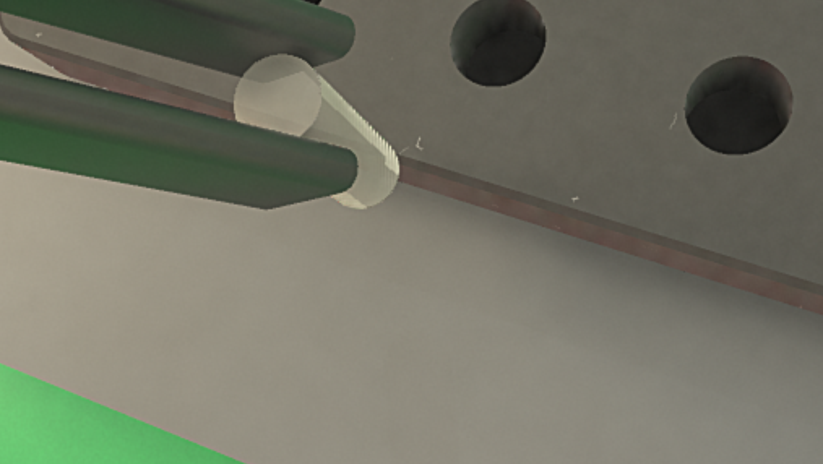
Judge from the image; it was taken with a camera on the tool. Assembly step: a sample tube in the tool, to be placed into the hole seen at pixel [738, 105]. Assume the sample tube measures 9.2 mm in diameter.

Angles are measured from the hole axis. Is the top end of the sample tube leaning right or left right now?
Left
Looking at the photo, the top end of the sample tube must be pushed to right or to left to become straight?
right
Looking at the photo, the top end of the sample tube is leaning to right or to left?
left
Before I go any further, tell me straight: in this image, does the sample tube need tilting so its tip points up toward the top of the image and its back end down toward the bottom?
Yes
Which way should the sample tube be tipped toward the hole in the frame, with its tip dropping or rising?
rising
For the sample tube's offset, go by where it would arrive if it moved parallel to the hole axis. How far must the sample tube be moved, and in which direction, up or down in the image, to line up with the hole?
6.1 mm up
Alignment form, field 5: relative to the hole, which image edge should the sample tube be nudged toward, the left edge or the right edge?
Right edge
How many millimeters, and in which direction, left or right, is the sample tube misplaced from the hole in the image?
42.7 mm, left
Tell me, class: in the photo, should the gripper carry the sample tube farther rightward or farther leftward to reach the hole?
It should carry it farther rightward.
